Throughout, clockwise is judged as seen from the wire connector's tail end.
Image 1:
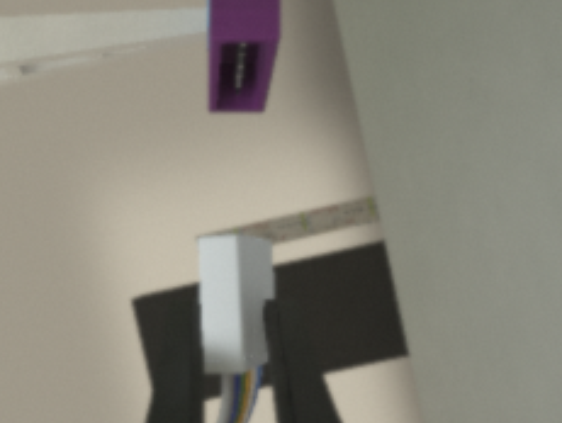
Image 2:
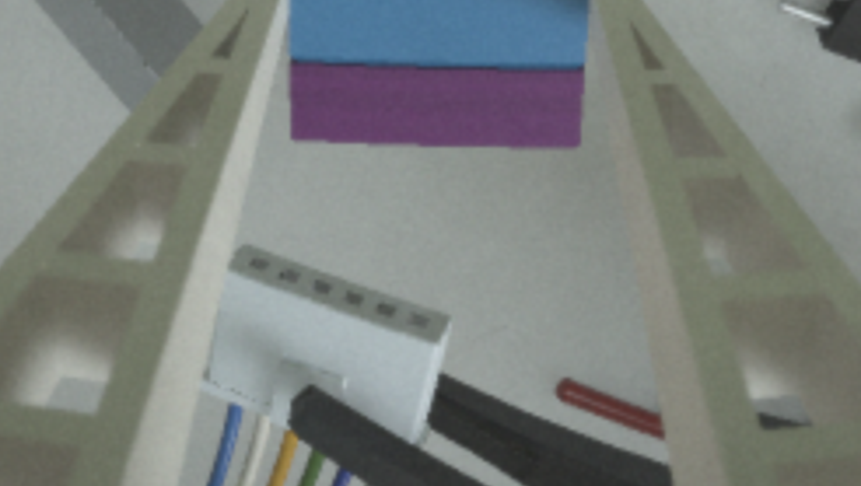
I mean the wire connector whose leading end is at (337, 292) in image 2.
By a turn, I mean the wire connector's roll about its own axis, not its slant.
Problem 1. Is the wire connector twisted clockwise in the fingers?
no
